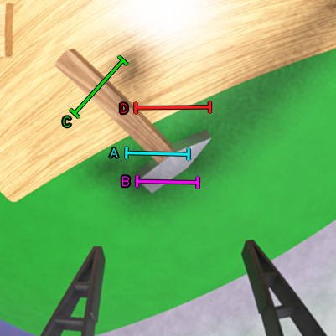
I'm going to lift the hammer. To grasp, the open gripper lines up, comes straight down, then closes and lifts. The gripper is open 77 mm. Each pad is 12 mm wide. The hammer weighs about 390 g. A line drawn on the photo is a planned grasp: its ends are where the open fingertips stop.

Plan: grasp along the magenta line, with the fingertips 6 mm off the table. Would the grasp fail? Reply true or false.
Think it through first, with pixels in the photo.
Open fingertips: (137, 181) and (197, 182)
Way in: clear.
The fingers overlap it by 18 mm from their tips.
They only catch its edge, so the first finger pushes it aside.
Answer: true
